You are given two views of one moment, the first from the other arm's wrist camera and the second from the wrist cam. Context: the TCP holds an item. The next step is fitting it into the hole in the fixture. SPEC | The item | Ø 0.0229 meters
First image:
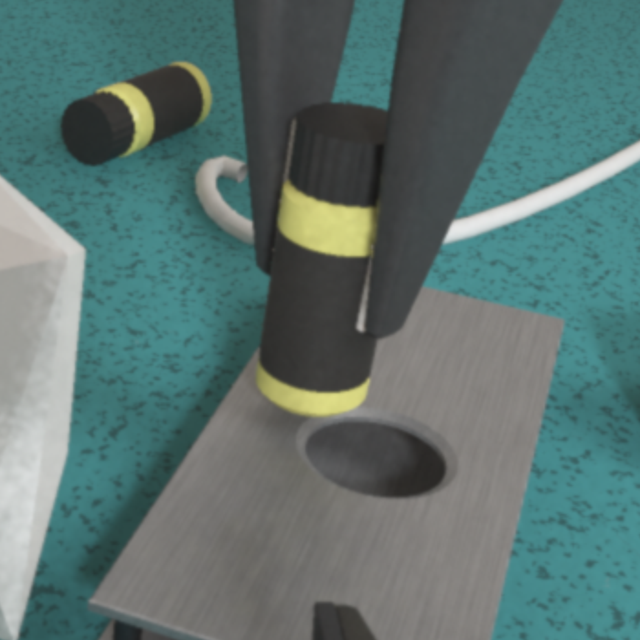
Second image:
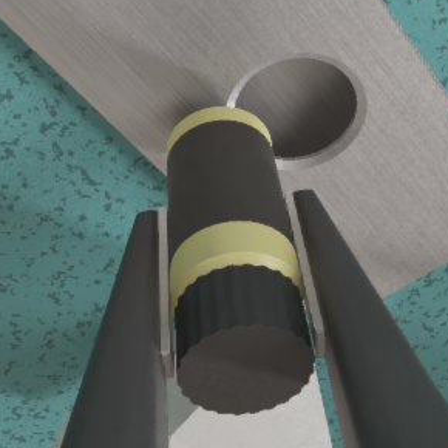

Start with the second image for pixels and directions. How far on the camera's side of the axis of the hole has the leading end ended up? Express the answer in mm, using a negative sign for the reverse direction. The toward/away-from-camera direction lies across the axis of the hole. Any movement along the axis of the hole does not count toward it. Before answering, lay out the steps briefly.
The second image: leading end at [218, 144], hole at [296, 114]
The first image: leading end at [309, 391], hole at [376, 450]
Let g be the gap along the axis, d the offset away from the second image's camera, and s the offset to the right in the second image
s ≈ -18.4 mm
In the second image it looks 1.7 mm out along the axis: 0.6 g + 0.8 d + 0.07 s = 1.7
In the first image it looks 9.0 mm out along the axis: 0.84 g - 0.46 d - 0.28 s = 9.0
Solving: g = 4.7 mm, d = 0.2 mm
Answer: -0.2
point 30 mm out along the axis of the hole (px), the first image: [405, 318]
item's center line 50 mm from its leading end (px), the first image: [349, 162]
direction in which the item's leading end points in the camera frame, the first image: [-0.07, 0.83, 0.55]
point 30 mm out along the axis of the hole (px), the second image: [322, 204]
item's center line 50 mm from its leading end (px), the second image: [241, 331]
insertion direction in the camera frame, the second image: [-0.11, -0.50, 0.86]
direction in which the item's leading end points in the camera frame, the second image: [-0.11, -0.50, 0.86]
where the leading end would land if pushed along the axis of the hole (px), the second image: [216, 131]
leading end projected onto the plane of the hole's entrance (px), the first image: [306, 410]

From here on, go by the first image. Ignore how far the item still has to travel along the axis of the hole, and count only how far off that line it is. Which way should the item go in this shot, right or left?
It should go right.
